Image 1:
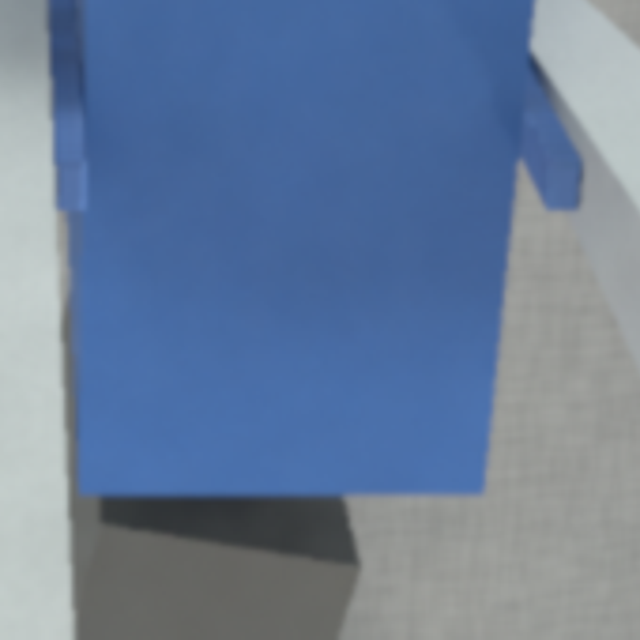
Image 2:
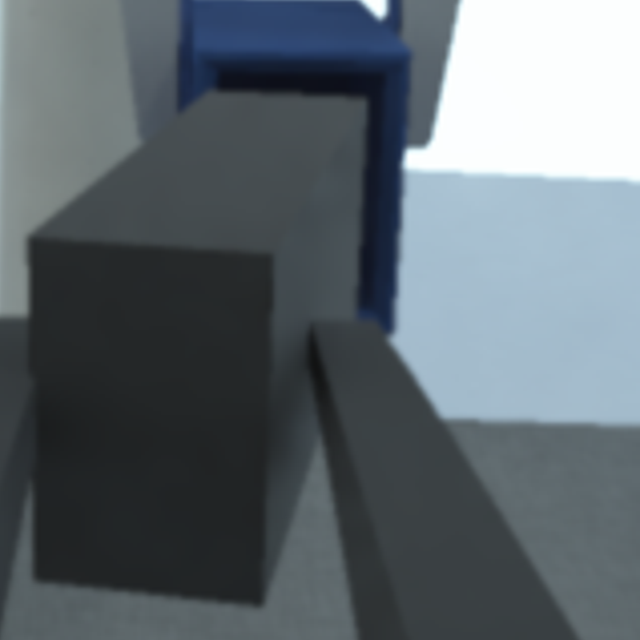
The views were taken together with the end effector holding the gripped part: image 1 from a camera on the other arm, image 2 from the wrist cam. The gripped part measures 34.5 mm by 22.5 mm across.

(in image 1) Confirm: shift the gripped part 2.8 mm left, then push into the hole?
No. That move goes the wrong way. Tilt the gripped part's back end 11° right and 3° away from the camera, pivoting on its tip. Move the gripped part 2.8 mm right. Then slide it straight in.
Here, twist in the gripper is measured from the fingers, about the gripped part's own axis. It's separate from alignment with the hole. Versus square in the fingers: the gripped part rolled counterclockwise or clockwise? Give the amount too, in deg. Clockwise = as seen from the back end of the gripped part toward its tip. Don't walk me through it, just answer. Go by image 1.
0°
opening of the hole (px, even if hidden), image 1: (242,290)
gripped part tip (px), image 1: (207,383)
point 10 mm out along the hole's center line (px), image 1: (238,378)
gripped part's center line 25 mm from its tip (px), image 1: (147,588)
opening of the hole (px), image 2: (297,197)
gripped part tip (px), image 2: (282,213)
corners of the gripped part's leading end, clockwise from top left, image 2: (208,91), (366,98), (354,333), (204,321)
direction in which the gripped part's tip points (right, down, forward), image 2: [0.20, -0.30, 0.93]
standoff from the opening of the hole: 10.5 mm
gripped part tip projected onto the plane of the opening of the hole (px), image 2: (278,196)
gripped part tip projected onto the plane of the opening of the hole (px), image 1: (211,291)
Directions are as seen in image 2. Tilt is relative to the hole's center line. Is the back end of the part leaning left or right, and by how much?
Left, 12°
